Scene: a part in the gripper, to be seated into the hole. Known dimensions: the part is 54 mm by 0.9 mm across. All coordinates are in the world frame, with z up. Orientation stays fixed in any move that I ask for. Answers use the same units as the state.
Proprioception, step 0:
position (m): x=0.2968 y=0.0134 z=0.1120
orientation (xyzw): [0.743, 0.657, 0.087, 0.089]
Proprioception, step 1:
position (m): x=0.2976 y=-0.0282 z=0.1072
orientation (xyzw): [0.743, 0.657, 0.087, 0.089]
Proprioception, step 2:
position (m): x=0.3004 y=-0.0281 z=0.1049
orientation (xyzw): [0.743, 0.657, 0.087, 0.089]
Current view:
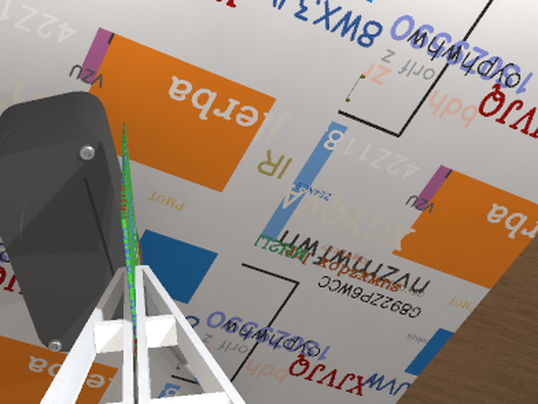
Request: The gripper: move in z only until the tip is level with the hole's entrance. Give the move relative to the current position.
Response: x=0.0000 y=0.0000 z=-0.0080
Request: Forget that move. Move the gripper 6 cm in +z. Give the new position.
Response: x=0.3004 y=-0.0281 z=0.1649
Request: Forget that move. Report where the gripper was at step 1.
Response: x=0.2976 y=-0.0282 z=0.1072
